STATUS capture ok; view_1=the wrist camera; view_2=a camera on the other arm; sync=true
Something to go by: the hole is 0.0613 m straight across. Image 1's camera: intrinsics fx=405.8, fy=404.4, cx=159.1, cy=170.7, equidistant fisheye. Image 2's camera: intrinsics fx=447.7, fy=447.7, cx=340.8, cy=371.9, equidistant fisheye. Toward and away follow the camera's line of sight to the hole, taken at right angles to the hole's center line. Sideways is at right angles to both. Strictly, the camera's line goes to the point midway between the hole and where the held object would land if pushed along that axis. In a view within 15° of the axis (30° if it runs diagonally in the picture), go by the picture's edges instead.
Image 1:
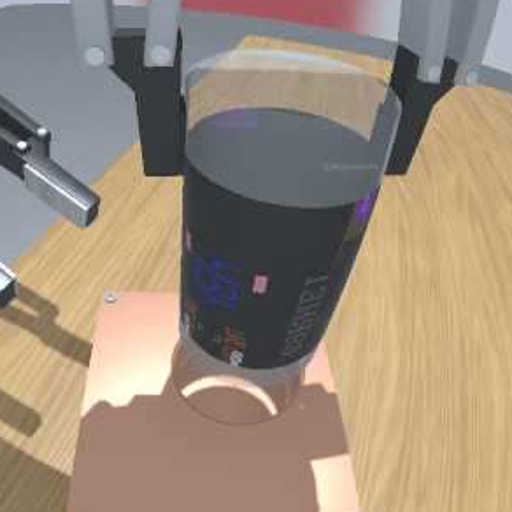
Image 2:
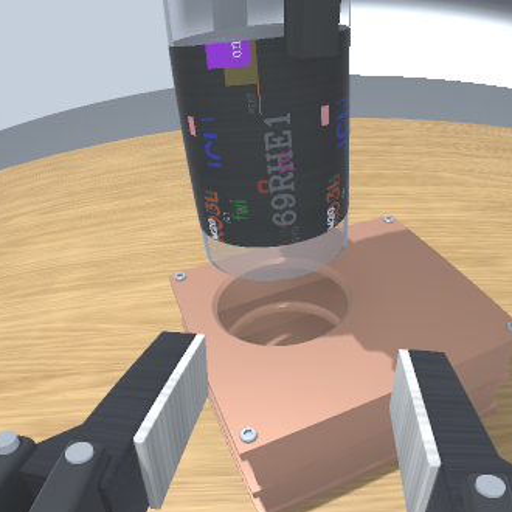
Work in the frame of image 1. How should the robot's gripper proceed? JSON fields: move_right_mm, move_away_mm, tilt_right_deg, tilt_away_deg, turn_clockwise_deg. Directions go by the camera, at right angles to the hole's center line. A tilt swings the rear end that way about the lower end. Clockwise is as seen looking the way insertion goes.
{"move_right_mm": -0.1, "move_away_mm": -0.2, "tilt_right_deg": 1, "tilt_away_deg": -1, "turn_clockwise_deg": 0}
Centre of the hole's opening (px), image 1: (239, 364)
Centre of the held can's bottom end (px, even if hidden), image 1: (249, 329)
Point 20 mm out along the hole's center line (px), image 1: (245, 342)
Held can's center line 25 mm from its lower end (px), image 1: (258, 290)
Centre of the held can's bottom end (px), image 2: (276, 241)
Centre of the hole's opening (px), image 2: (281, 296)
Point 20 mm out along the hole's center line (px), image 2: (278, 260)
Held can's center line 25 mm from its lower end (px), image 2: (271, 187)
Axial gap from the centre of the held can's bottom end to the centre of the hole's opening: 30 mm
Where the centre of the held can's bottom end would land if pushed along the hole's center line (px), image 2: (281, 296)
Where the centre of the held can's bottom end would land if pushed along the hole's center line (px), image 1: (239, 363)
